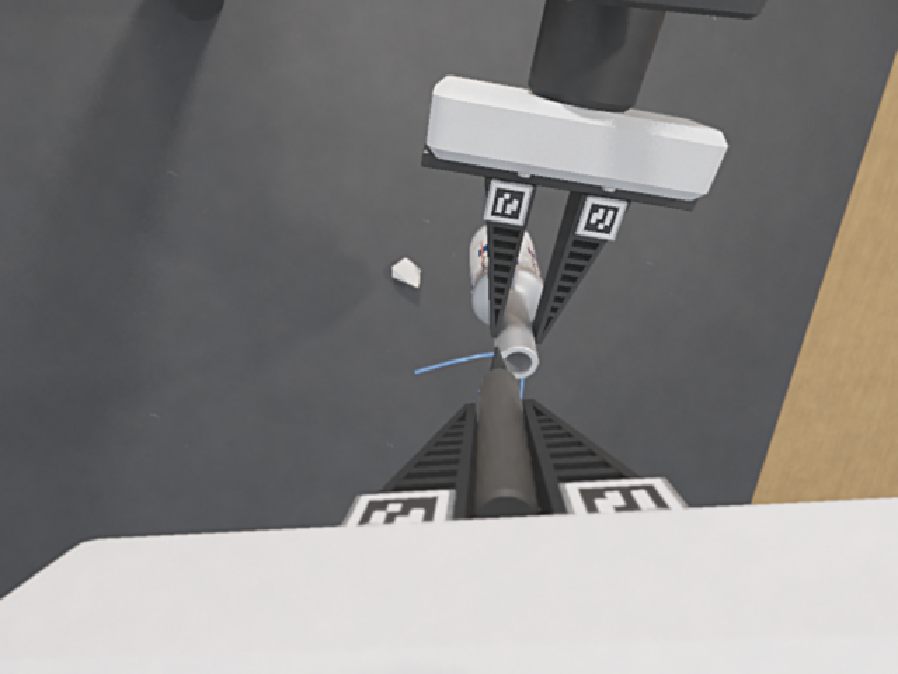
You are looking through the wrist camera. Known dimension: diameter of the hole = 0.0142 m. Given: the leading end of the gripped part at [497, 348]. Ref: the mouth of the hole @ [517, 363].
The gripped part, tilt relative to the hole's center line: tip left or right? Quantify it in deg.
0 degrees
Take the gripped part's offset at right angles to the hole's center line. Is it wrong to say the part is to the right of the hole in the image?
Yes
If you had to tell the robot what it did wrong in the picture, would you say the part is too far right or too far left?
I'd say it's too far left.
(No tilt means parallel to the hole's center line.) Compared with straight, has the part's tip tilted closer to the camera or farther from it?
Farther from the camera.
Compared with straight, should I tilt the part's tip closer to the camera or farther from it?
Closer to the camera.
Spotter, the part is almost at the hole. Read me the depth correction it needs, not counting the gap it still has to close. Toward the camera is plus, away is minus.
-13.0 mm
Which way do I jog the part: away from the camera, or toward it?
away
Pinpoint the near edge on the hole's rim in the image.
[516, 351]
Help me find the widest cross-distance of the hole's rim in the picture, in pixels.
30
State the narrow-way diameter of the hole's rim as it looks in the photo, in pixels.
23
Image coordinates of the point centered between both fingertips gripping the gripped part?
[501, 424]
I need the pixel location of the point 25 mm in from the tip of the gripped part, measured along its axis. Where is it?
[498, 365]
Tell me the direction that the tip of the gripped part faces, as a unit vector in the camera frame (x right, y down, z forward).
[0.08, -0.25, 0.96]
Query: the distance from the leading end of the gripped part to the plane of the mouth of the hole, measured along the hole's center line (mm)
3.1
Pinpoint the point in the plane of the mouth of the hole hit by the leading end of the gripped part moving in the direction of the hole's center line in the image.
[496, 344]
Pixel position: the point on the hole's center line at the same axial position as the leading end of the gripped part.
[517, 367]
